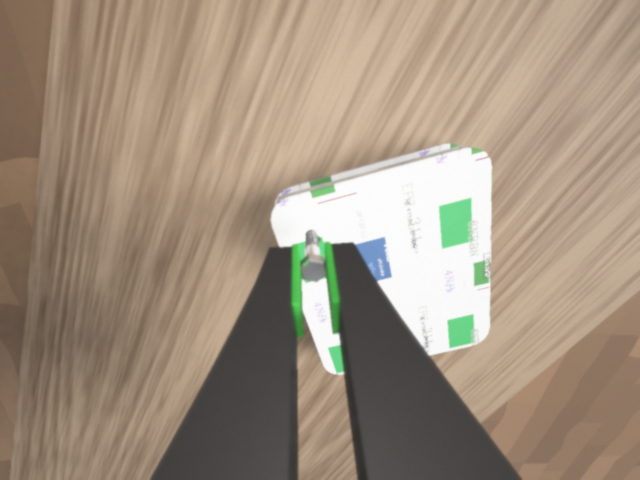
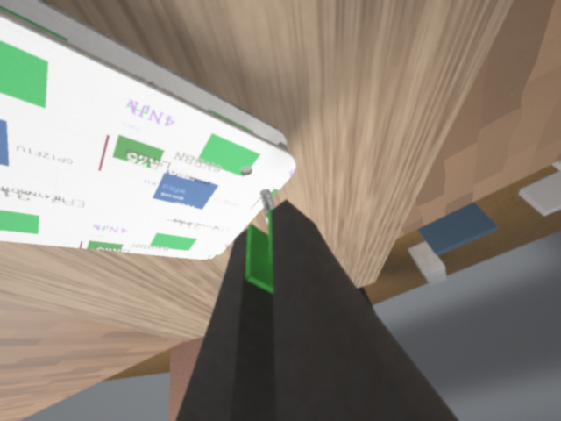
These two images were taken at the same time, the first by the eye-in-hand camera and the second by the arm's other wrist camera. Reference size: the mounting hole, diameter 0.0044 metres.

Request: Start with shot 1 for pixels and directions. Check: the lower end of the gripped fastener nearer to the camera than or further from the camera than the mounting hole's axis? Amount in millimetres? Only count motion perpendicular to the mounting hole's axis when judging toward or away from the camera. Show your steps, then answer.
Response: Shot 1: tip at (311, 234), mounting hole at (314, 239)
Shot 2: tip at (264, 192), mounting hole at (246, 171)
Let g be the gap along the axis, d the offset away from shot 1's camera, and s the offset to the right in shot 1
s ≈ -1.0 mm
In shot 1 it looks -1.8 mm out along the axis: 0.43 g + 0.9 d + 0.01 s = -1.8
In shot 2 it looks 8.2 mm out along the axis: 0.68 g - 0.59 d + 0.44 s = 8.2
Solving: g = 7.8 mm, d = -5.7 mm
Answer: nearer, 5.7 mm

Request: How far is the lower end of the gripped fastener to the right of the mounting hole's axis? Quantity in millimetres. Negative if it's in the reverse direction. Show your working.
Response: Tip at (311, 234), mounting hole at (314, 239)
Gap along the axis ≈ 7.8 mm
Pushed straight in, it lands at (310, 225)
Its miss has a component of 2.9 px to the left
Scale that way ≈ 2.9 px/mm
Offset = 2.9 / 2.9 = 1.0 mm
Answer: -1.0

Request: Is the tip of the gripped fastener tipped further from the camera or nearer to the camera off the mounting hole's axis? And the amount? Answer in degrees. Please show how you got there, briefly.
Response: Tip at (311, 234)
20 mm back along its center line: (313, 267)
If it were straight, that would be at (313, 267)
The difference has a component of 0.0 px nearer to the camera
At about 3.5 px/mm, that's 0.0 / 3.5 = 0.0 mm
Its rear end leans asin(0.0 / 20) = 0° that way
Answer: 0°
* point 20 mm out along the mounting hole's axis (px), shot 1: (317, 270)
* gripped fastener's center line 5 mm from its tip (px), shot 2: (267, 203)
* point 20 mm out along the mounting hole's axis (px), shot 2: (257, 216)
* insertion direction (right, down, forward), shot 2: [-0.24, -0.77, 0.60]
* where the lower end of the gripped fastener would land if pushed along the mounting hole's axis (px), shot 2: (260, 176)
